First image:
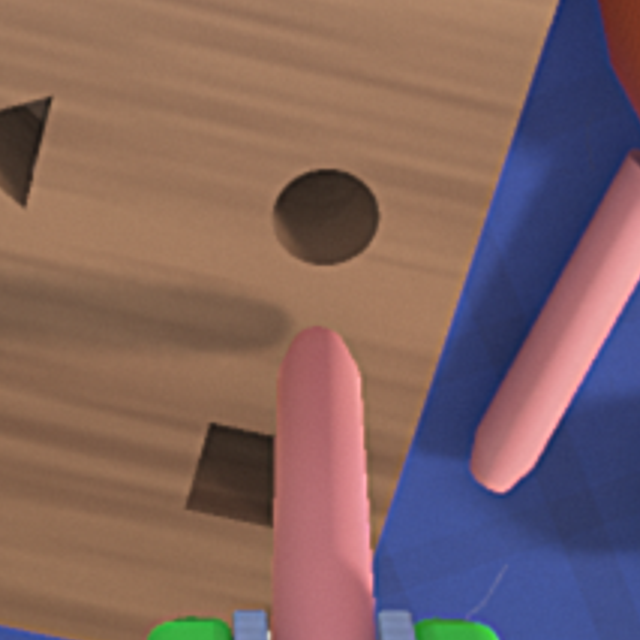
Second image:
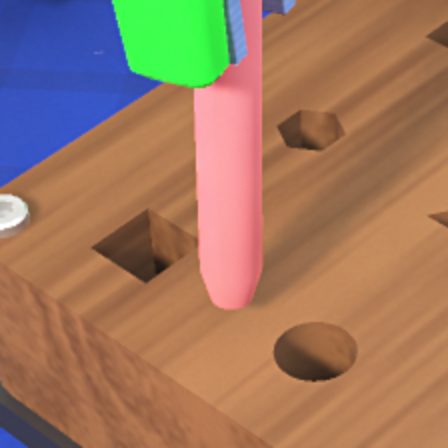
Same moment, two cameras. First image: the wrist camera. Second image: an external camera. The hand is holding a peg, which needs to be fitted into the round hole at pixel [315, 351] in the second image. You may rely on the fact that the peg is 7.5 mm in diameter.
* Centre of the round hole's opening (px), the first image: (325, 217)
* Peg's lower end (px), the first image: (317, 350)
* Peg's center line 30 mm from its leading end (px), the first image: (322, 595)
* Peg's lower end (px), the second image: (231, 296)
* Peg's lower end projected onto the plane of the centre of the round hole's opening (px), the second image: (233, 315)
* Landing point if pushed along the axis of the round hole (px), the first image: (314, 329)
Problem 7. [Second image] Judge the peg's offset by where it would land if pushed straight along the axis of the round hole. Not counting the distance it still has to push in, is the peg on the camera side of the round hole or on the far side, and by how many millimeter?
On the far side, 6.8 mm.
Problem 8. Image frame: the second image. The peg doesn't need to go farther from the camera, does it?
No, it doesn't.
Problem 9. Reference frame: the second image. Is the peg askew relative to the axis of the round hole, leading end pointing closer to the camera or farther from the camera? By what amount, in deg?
Closer, 4.2 degrees
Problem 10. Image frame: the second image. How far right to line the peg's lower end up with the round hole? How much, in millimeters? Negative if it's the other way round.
9.7
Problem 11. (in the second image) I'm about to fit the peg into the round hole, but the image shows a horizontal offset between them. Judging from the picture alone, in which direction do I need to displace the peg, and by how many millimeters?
Right, 9.7 mm.
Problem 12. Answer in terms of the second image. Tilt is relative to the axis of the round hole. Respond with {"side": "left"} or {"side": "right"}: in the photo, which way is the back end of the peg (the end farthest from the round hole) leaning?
{"side": "right"}
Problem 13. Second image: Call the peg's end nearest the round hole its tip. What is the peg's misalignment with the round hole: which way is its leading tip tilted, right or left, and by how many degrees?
Left, 2.2 degrees
